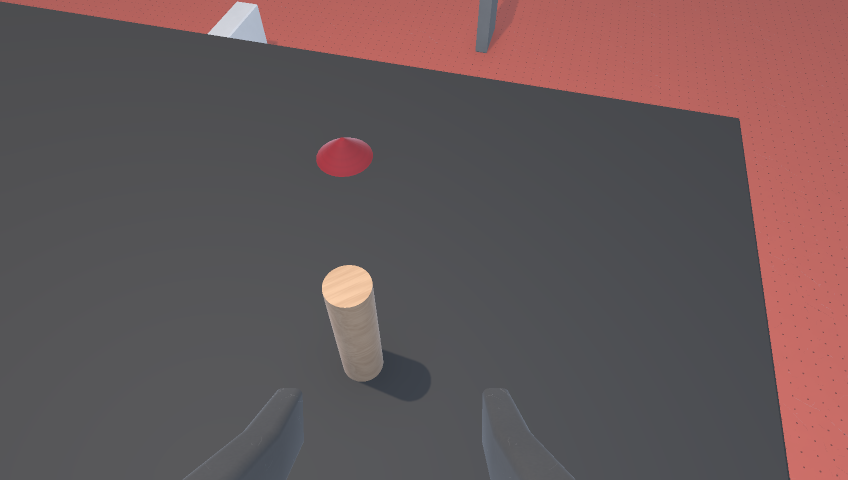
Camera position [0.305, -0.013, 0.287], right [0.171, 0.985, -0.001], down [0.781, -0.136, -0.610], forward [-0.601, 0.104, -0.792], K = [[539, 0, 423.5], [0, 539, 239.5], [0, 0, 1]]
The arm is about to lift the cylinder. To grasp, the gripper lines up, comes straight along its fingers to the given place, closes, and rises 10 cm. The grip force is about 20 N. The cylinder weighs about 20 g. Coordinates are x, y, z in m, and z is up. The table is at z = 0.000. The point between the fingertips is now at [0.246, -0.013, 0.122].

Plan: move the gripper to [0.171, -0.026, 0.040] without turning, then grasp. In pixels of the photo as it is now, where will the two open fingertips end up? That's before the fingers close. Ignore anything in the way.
[301, 332] and [408, 332]

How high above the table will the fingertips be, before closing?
0.040 m

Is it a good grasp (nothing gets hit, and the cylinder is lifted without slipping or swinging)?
Yes
